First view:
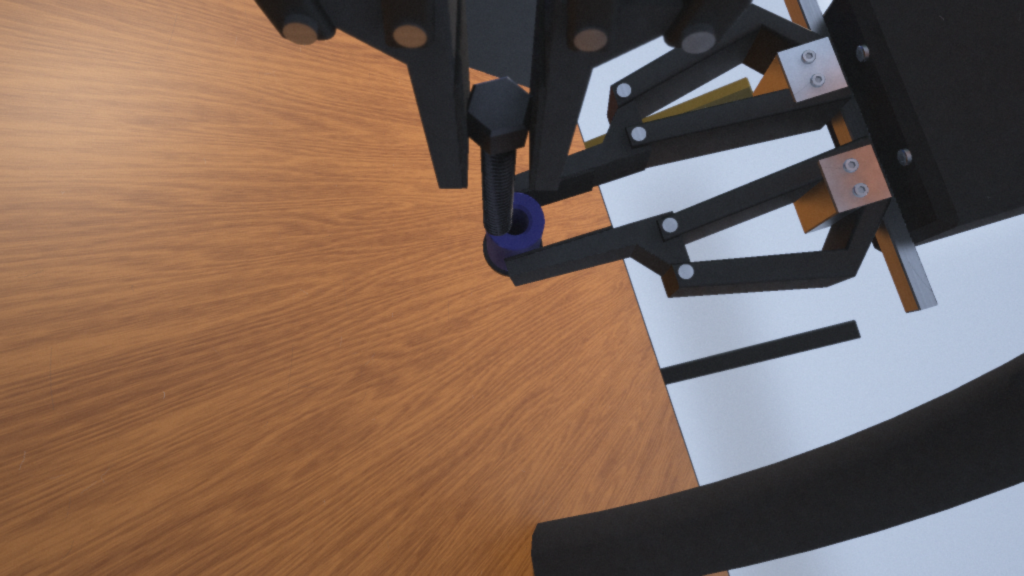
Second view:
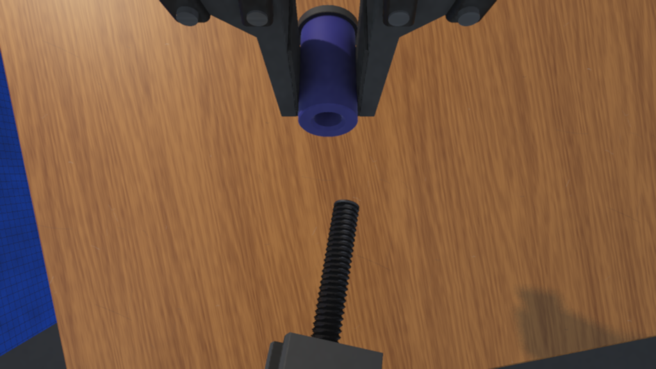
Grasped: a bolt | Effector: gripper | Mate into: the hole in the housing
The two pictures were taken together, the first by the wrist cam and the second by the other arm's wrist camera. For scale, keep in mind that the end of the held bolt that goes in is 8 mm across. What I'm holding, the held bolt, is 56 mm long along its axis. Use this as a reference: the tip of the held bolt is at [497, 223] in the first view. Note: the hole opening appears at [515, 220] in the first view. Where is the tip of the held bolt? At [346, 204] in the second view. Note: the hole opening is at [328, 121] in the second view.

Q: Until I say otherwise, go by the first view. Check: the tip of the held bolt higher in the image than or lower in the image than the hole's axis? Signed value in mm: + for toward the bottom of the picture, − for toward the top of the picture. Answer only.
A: 7.4
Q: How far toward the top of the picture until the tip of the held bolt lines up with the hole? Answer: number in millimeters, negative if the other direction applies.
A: 7.4
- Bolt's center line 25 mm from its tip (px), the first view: [498, 179]
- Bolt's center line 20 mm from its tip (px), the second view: [336, 269]
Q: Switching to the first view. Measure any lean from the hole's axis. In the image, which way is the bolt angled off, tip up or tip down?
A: Tip down
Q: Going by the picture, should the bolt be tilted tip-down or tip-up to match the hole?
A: tip-up
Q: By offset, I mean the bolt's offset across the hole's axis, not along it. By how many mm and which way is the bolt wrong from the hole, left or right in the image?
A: 5.3 mm left
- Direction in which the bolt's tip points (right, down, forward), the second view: [0.16, -0.87, 0.47]
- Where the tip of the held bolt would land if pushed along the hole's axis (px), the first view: [497, 244]
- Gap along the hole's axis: 24.6 mm
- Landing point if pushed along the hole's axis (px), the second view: [345, 134]
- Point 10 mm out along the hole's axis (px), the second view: [328, 150]
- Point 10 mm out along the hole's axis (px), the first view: [515, 211]
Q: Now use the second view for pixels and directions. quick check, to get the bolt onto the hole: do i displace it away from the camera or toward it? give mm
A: toward the camera, 7.3 mm
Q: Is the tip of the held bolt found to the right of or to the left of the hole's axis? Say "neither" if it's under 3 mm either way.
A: Right
